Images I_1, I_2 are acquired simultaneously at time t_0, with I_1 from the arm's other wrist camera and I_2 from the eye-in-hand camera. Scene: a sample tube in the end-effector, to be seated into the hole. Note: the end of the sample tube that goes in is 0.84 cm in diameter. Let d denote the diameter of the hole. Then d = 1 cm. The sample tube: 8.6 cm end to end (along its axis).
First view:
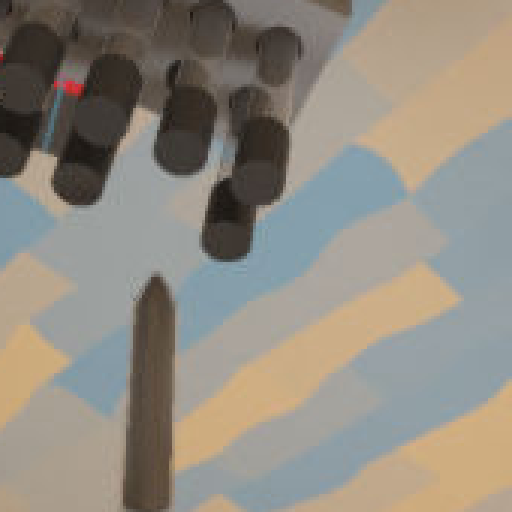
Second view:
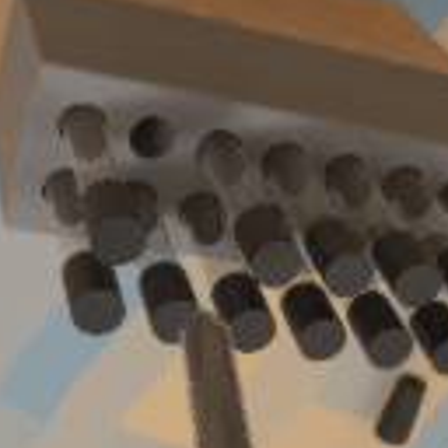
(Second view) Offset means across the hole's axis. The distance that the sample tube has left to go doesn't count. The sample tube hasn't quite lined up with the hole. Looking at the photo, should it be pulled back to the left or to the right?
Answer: It should be pulled back to the right.
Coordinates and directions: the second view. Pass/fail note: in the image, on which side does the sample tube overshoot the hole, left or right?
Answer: Left
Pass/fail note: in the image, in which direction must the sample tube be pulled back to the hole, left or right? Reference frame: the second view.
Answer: Right
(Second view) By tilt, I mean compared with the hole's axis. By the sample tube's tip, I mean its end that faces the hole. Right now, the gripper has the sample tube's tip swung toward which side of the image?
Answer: Right
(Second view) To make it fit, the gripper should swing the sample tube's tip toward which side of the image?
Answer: Left
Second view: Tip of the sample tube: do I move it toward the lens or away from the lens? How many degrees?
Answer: Toward the lens, 7°
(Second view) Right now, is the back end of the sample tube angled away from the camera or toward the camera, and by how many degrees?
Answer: Toward the camera, 7 degrees
